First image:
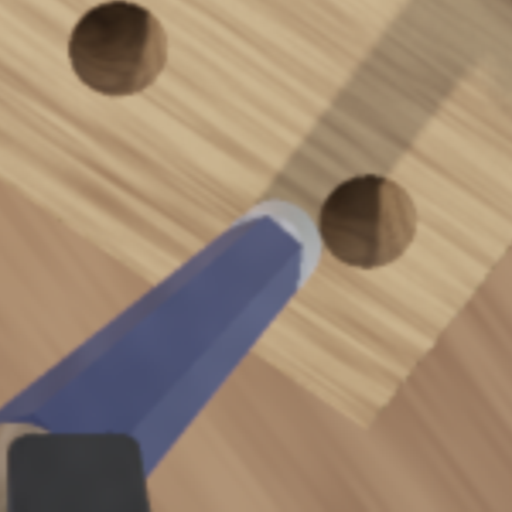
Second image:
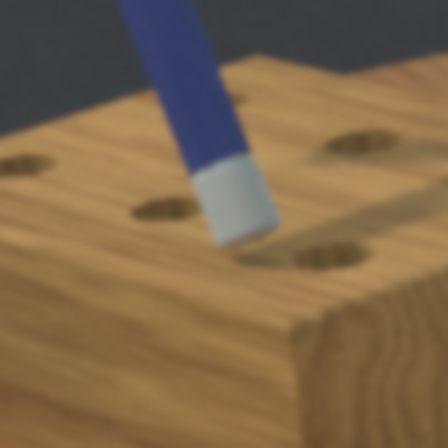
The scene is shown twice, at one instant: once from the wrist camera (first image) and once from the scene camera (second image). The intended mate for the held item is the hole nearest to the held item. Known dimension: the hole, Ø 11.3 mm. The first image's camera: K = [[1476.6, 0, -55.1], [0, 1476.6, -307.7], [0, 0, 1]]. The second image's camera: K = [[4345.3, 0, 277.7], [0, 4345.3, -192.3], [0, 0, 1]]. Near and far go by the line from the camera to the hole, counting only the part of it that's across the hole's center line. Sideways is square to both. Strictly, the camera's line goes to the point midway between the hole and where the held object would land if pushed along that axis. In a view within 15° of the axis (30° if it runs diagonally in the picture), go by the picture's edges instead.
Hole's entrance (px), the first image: (368,222)
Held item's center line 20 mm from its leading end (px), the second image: (195,102)
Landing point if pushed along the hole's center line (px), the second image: (254,260)
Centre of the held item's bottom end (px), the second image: (252,240)
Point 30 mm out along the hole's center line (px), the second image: (310,39)
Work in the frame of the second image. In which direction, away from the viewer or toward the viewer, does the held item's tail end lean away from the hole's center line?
Away
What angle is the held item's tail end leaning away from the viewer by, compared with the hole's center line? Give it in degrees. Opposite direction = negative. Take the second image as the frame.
23
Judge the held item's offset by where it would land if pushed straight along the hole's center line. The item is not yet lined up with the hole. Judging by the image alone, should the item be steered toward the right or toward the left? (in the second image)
Toward the right
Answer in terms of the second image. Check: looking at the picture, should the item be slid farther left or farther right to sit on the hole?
Farther right
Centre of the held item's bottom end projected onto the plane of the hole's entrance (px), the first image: (275,230)
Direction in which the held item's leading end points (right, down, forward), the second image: [0.38, 0.91, -0.16]
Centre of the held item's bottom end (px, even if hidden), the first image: (280,241)
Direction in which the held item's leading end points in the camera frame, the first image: [0.38, 0.17, 0.91]
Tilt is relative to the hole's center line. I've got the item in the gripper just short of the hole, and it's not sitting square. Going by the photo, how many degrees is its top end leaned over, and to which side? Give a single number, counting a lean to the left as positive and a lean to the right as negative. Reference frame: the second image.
16°
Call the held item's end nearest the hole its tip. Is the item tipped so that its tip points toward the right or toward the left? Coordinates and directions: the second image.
Its tip points toward the right.
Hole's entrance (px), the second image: (333,256)
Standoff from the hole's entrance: 3 mm
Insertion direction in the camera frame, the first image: [0.00, -0.11, 0.99]
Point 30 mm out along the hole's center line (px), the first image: (458,370)
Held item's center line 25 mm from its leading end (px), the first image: (237,284)
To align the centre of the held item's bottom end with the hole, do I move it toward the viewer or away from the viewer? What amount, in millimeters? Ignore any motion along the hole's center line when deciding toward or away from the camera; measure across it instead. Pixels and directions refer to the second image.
Toward, 2 mm
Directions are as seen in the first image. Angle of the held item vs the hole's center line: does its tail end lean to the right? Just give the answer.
No
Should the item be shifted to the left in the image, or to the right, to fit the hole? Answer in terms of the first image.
It should be shifted to the right.
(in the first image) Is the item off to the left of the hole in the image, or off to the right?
It's off to the left.
